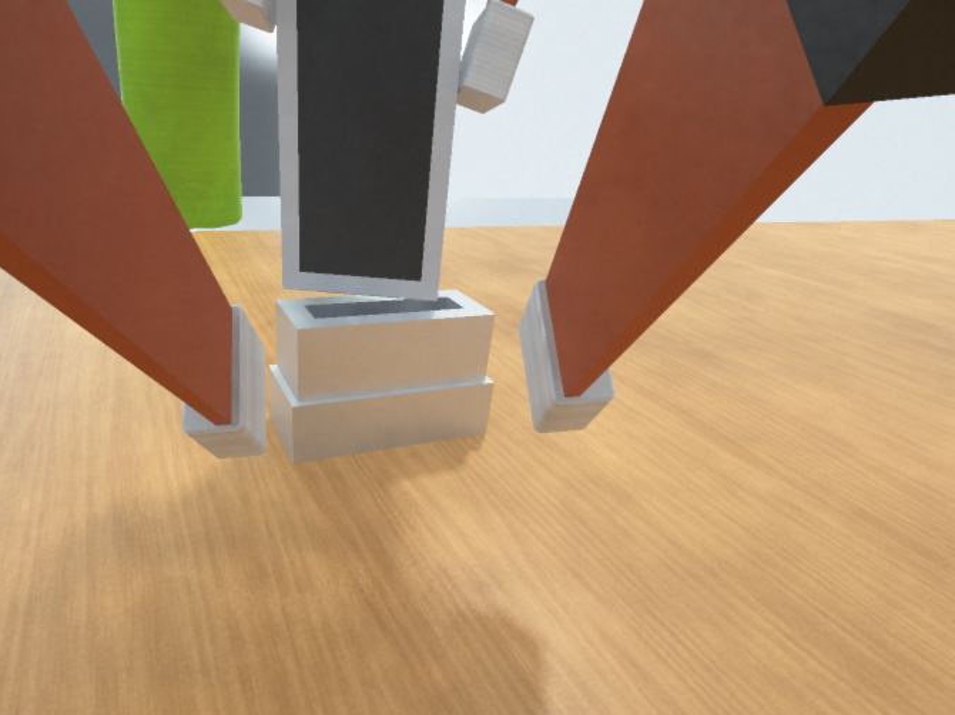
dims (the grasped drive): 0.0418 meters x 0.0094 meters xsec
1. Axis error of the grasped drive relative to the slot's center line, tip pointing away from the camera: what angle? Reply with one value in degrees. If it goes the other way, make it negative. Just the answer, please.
-2

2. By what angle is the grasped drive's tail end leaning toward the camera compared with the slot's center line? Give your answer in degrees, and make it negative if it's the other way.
-2

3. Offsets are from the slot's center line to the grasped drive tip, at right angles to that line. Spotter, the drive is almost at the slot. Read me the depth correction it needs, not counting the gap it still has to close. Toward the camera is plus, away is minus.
+3.8 mm

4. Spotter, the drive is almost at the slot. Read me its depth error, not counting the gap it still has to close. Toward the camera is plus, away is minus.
-3.8 mm

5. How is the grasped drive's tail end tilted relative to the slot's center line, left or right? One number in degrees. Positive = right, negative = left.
-1

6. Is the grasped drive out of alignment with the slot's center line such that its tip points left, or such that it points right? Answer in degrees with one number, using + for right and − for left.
1

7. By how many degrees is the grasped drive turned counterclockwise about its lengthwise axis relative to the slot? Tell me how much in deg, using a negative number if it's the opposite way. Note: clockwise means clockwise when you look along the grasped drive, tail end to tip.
-28

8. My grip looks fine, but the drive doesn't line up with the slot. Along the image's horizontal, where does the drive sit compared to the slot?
To the left of it.

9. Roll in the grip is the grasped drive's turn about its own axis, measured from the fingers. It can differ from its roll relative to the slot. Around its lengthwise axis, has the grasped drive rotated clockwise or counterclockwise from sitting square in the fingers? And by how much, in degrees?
clockwise, 7°

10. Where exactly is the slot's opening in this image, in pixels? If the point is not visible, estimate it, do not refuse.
x=386, y=306

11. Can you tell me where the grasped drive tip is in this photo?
x=361, y=290

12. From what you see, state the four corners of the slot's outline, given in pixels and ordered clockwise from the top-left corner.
x=303, y=305, x=447, y=296, x=465, y=308, x=314, y=318

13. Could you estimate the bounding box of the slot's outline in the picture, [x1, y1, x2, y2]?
[303, 296, 465, 318]

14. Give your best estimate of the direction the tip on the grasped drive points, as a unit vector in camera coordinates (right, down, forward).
[-0.05, 0.89, 0.46]

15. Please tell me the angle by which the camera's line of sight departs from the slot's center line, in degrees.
72°

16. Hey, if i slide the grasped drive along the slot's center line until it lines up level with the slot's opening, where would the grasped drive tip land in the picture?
x=361, y=301

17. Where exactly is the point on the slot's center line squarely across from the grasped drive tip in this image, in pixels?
x=386, y=296

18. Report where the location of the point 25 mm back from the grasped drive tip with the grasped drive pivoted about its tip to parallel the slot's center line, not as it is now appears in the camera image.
x=366, y=194
